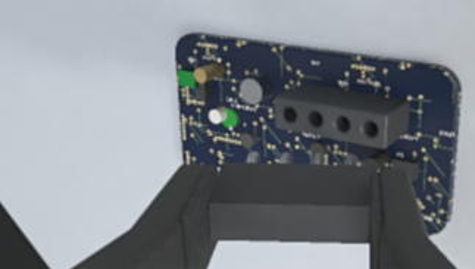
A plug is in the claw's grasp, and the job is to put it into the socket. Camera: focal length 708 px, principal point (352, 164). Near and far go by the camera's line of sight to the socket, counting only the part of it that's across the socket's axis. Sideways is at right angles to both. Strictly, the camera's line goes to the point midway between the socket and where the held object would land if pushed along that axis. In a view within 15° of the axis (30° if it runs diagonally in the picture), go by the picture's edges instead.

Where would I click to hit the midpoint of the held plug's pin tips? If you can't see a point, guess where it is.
(302, 158)
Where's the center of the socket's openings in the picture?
(328, 122)
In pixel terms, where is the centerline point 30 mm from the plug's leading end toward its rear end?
(291, 211)
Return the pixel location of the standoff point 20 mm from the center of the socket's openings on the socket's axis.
(288, 145)
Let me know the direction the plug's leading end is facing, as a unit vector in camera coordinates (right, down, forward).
[0.01, -0.38, 0.93]
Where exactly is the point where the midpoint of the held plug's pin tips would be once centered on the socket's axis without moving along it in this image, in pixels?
(302, 137)
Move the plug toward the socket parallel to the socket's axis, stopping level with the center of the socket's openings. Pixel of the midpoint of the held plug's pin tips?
(328, 142)
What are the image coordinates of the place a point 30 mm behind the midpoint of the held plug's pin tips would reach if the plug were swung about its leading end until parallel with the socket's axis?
(232, 203)
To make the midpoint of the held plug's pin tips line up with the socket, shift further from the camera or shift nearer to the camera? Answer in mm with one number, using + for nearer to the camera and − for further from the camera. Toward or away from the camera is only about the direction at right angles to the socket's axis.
+3.4
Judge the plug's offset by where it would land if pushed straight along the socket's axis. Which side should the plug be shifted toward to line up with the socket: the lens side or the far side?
the lens side
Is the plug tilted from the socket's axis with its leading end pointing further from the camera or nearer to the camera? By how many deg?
further, 21°
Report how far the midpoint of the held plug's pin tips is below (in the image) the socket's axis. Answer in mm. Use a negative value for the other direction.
+4.6
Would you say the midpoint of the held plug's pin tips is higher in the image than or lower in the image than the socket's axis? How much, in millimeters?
lower, 4.6 mm
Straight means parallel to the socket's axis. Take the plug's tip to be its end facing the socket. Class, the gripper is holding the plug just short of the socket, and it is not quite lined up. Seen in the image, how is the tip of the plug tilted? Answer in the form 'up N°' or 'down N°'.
up 15°
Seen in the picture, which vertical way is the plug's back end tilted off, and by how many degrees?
Down, 15°
